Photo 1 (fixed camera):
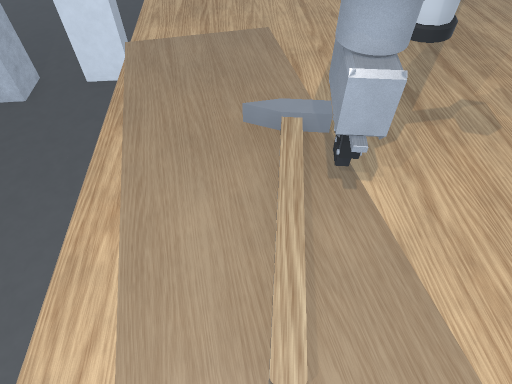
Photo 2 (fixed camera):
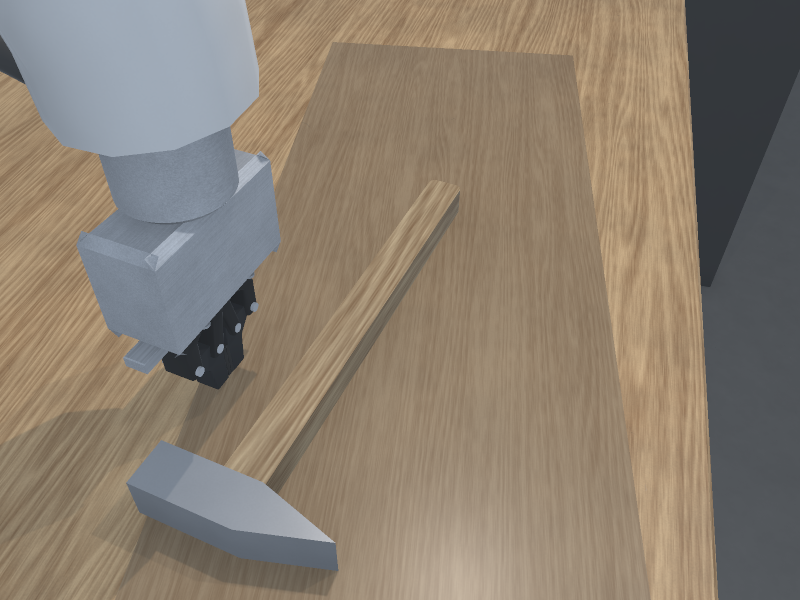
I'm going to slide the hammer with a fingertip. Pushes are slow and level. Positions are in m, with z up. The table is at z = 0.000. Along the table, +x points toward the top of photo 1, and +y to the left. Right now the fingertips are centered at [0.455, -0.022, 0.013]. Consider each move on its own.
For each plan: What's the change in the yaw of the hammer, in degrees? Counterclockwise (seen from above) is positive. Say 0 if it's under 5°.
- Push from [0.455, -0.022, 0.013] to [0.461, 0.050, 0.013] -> -40
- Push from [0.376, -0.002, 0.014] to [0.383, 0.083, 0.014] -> -29
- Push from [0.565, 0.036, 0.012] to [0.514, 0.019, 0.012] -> 0
